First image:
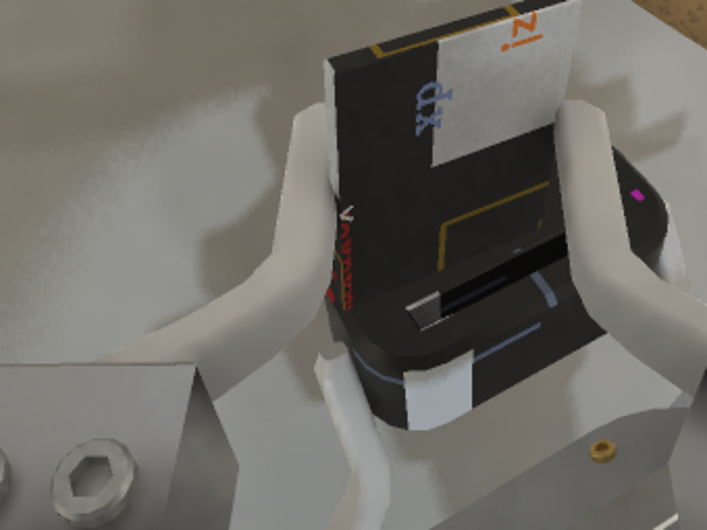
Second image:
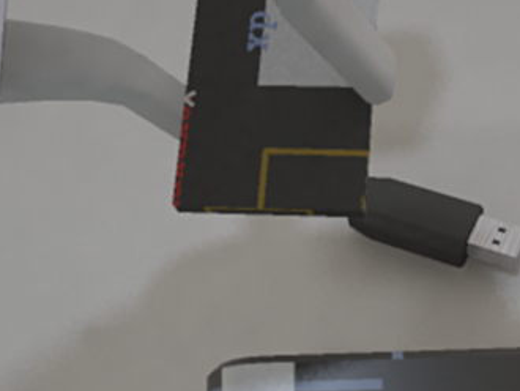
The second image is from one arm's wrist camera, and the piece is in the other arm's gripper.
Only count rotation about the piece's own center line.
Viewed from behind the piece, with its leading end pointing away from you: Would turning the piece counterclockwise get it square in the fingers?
no

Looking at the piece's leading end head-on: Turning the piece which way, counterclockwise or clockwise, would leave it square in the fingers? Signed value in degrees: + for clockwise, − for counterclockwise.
-29

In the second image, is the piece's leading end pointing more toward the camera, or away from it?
toward

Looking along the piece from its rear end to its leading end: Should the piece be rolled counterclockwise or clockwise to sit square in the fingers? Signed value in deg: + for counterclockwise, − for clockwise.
-29
